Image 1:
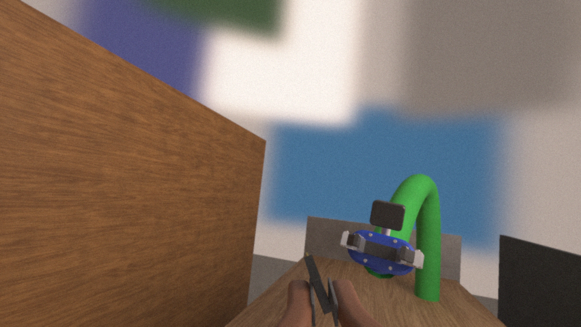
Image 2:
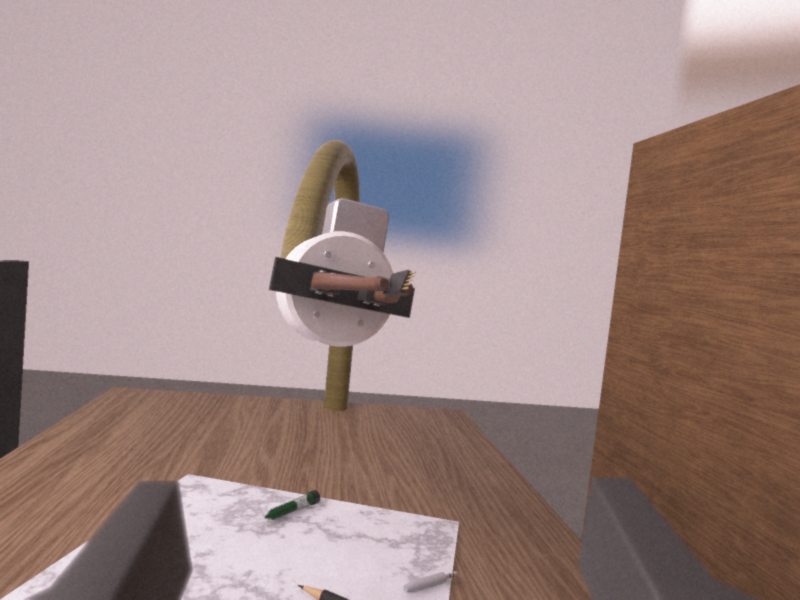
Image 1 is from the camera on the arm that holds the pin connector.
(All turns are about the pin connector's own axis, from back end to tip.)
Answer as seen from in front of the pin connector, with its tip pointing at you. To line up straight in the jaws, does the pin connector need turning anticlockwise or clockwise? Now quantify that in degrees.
Anticlockwise, 19°
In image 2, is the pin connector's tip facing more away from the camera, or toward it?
Toward
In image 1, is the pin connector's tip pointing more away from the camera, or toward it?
Away
